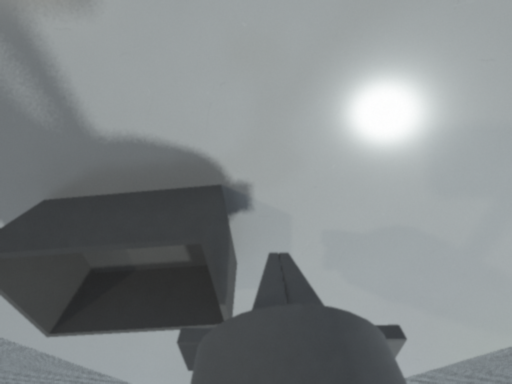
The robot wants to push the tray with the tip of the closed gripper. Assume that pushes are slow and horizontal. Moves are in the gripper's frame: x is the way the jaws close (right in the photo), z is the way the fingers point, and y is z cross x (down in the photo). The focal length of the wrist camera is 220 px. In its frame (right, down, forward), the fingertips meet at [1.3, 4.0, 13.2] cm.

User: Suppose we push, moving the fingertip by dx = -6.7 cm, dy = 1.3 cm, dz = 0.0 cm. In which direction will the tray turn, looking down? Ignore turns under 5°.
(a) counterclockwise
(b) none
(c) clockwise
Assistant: b

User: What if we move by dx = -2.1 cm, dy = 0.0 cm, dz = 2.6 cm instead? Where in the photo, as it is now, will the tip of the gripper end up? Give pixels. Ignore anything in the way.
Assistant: [244, 231]

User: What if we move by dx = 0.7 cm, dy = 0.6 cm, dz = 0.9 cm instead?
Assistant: [287, 255]
